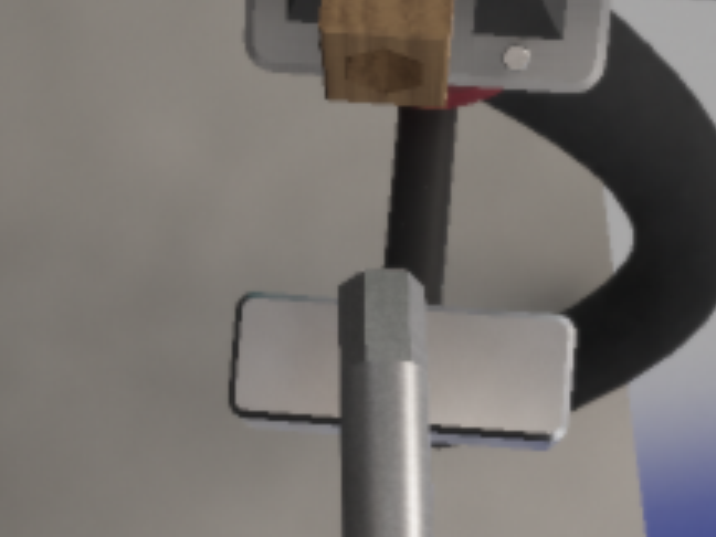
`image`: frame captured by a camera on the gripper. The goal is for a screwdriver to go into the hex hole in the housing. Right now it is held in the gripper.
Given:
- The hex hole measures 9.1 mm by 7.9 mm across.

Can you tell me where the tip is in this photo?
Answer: (381, 282)
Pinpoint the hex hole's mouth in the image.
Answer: (384, 71)
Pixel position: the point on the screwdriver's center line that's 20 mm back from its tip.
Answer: (386, 474)
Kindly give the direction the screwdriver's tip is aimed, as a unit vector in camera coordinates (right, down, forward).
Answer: [-0.02, -0.96, 0.29]
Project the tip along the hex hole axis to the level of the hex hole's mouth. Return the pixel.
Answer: (400, 76)
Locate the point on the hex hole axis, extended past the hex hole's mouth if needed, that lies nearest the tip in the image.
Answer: (364, 278)
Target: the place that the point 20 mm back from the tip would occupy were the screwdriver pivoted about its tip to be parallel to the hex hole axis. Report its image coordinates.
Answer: (363, 475)
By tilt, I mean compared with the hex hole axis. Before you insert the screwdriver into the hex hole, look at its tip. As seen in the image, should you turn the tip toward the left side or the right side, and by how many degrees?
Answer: The right side, 6 degrees
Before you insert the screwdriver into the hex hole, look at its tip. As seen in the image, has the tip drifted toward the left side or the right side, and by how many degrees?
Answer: The left side, 6 degrees
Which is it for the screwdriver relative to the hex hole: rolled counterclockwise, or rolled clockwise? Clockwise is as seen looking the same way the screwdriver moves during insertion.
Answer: Counterclockwise
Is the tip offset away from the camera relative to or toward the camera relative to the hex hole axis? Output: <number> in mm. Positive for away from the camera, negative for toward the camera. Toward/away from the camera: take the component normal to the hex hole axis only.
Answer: 0.5
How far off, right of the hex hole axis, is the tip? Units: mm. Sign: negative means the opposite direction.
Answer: 1.7
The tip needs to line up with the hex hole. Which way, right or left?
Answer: Left
